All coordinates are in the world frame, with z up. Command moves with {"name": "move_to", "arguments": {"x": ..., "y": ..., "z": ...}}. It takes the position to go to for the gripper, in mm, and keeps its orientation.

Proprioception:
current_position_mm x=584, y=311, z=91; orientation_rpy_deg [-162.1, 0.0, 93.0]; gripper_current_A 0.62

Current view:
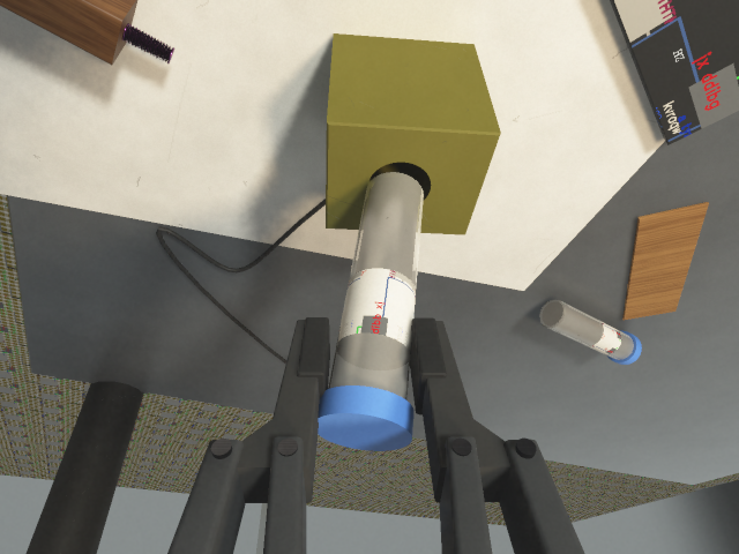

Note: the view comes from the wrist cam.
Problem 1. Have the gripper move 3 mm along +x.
{"name": "move_to", "arguments": {"x": 587, "y": 311, "z": 91}}
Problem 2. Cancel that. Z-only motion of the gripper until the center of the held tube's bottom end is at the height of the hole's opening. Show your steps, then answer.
Now at x=584, y=311, z=91
Move by x=0, y=0, z=-2
x: 584 + 0 = 584
y: 311 + 0 = 311
z: 91 - 2 = 89
Answer: {"name": "move_to", "arguments": {"x": 584, "y": 311, "z": 89}}
